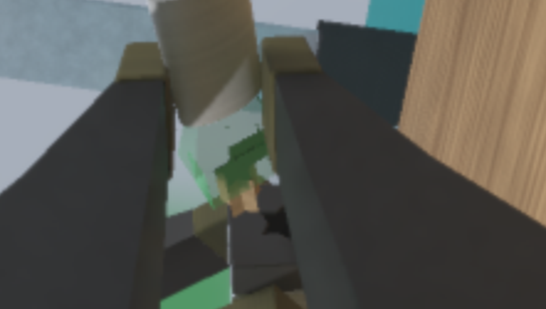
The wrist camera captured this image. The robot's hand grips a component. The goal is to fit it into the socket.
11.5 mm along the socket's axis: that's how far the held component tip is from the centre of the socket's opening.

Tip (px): x=242, y=201
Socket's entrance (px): x=281, y=222
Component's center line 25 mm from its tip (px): x=228, y=132
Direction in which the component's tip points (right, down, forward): [0.12, 0.69, 0.72]
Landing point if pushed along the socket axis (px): x=242, y=233

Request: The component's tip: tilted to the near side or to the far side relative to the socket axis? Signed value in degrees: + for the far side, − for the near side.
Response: +7

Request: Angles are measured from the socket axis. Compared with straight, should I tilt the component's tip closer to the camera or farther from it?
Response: Closer to the camera.

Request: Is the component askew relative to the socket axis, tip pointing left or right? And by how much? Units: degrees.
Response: 6° right

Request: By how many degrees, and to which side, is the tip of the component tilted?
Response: 6° to the right

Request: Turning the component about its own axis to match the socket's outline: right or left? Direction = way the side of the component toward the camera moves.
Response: Left

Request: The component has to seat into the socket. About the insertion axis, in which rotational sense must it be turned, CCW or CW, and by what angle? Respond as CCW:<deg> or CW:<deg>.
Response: CW:26

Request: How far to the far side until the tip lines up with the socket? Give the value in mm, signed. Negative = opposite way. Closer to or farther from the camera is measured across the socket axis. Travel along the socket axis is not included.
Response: +4

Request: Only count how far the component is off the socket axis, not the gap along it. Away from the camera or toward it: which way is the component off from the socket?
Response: toward
